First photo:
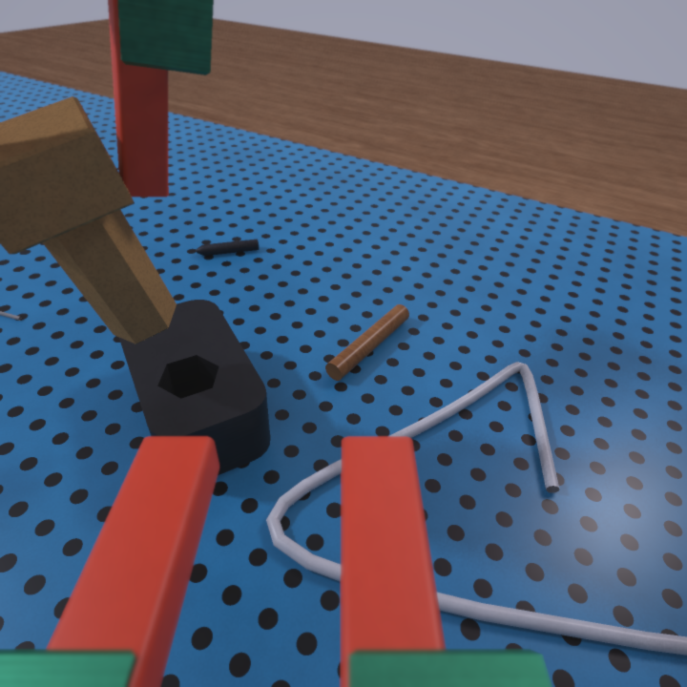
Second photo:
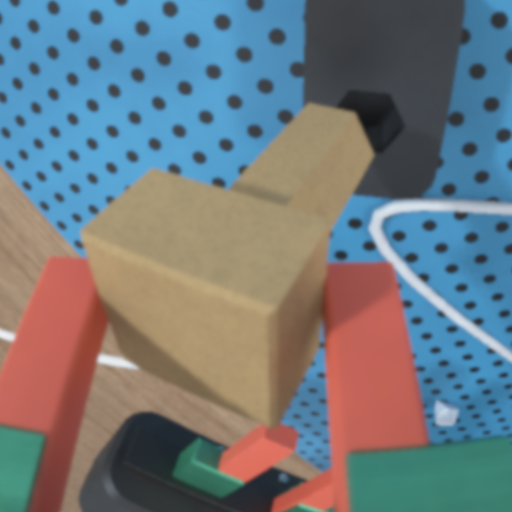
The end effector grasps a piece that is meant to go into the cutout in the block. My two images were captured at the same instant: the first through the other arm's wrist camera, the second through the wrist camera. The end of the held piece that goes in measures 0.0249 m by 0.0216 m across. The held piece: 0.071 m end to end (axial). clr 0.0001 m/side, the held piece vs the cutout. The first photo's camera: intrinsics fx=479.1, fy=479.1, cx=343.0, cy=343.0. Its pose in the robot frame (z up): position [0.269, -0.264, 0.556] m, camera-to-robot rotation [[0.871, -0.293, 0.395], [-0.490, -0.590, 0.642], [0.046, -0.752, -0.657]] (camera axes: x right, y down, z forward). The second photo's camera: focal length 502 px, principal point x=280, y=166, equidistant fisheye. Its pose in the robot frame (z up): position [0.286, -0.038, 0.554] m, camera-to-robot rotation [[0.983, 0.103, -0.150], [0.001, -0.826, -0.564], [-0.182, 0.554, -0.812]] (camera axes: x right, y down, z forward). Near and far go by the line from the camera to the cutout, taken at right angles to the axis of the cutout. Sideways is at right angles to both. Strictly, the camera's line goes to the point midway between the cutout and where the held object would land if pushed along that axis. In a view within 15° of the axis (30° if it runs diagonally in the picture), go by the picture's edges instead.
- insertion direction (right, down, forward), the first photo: [-0.05, 0.75, 0.66]
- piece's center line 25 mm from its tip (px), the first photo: x=111, y=268
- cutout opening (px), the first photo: x=189, y=375
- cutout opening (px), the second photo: x=366, y=122
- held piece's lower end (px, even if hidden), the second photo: x=329, y=143
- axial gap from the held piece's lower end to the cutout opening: 26.7 mm
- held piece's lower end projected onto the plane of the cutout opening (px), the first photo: x=161, y=371
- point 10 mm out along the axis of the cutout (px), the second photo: x=365, y=138

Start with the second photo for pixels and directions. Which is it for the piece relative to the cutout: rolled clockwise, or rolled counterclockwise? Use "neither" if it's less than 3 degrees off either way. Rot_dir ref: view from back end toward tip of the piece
neither

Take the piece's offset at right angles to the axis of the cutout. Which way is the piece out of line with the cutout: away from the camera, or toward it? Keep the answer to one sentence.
It is out of line toward the camera.

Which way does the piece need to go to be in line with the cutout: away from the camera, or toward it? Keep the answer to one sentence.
It needs to go away from the camera.

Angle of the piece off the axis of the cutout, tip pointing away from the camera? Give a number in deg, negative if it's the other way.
0
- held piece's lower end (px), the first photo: x=146, y=320

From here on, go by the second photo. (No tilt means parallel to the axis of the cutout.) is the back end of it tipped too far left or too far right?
left

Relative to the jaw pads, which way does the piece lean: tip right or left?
right
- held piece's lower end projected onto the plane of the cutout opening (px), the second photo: x=338, y=98
